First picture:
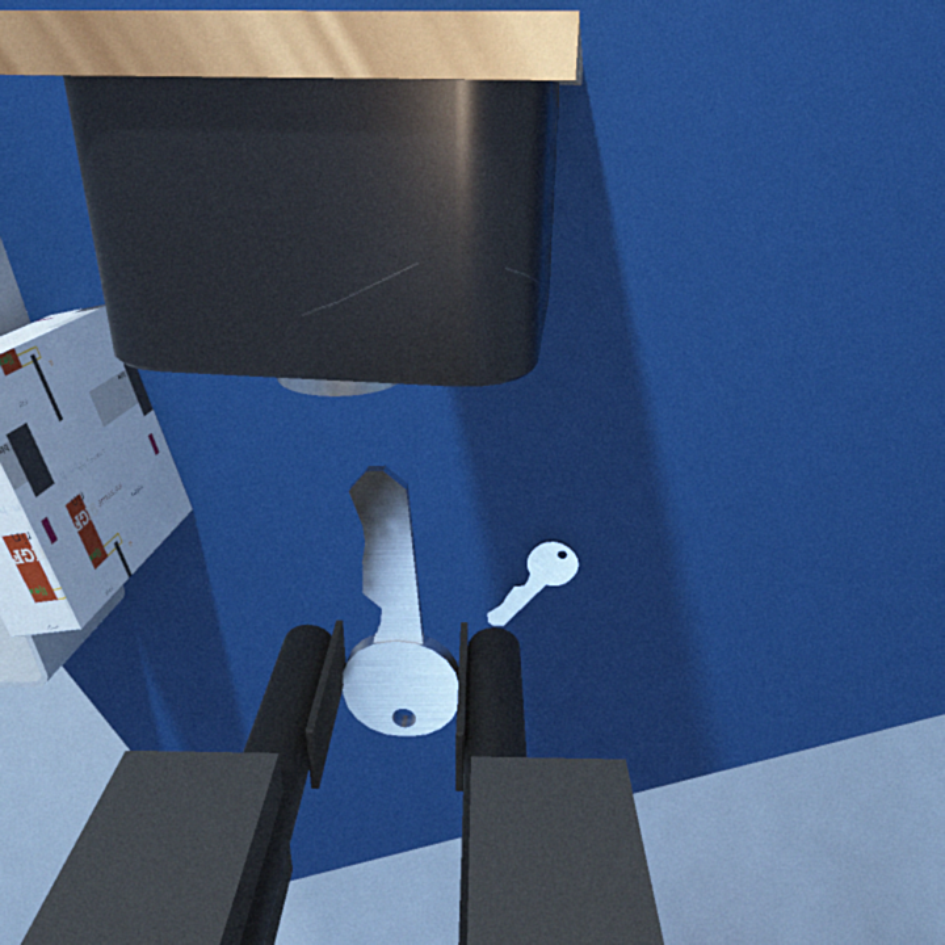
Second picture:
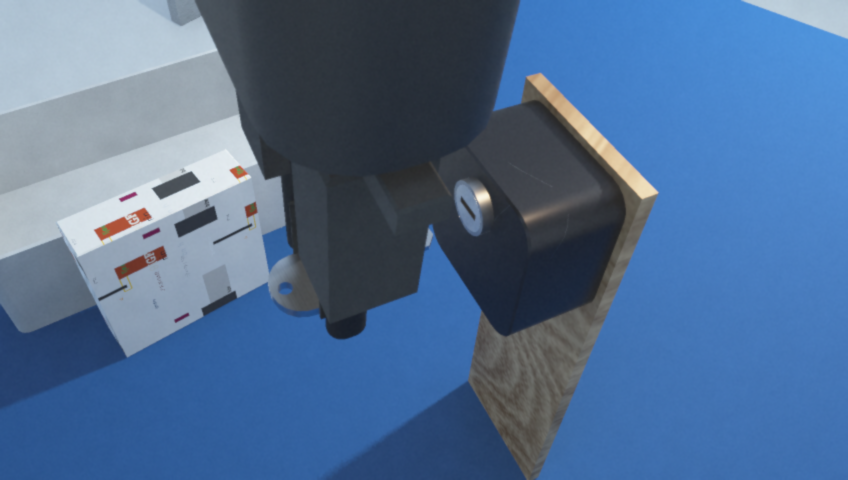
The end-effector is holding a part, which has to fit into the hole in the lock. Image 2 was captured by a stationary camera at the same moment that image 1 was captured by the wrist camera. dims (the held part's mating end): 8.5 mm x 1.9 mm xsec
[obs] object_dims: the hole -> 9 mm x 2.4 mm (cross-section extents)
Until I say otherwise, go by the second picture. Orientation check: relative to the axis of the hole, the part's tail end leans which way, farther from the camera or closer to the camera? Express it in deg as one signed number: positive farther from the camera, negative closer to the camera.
-3
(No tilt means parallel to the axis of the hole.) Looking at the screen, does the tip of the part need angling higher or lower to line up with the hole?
Lower
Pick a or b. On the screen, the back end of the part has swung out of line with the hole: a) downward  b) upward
a
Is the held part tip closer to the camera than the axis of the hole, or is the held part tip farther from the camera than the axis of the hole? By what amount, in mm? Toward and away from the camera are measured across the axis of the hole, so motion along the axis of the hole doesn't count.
1.7 mm closer
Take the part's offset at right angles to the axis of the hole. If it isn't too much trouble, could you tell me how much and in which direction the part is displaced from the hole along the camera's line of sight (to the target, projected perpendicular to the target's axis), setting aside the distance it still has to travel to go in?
1.7 mm toward the camera
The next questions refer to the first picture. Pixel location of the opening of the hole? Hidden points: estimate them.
[342, 374]
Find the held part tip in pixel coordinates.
[375, 468]
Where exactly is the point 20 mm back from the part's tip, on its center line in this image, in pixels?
[390, 587]
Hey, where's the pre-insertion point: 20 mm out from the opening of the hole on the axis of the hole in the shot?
[350, 505]
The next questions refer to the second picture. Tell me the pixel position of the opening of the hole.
[468, 208]
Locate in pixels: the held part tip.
[430, 233]
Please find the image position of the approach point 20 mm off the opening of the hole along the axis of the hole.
[406, 228]
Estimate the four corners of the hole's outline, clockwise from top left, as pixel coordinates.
[461, 195], [475, 215], [475, 221], [460, 201]
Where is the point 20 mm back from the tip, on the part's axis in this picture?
[368, 258]
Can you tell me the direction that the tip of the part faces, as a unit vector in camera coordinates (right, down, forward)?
[0.86, -0.35, 0.37]
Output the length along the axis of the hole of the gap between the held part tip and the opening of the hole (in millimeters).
14.1
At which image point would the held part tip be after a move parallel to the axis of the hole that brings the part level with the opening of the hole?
[473, 218]
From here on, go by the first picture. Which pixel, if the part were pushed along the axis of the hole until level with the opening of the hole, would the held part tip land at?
[371, 373]
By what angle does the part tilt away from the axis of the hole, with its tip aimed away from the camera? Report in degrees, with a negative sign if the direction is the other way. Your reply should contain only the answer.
1
